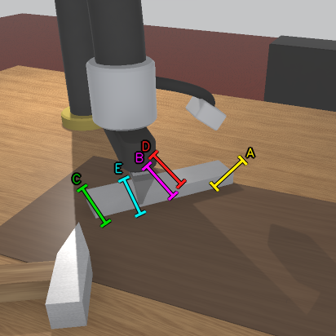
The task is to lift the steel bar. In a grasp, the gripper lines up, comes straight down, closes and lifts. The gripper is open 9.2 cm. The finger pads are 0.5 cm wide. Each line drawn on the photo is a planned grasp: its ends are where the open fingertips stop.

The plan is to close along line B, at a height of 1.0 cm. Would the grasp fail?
No.
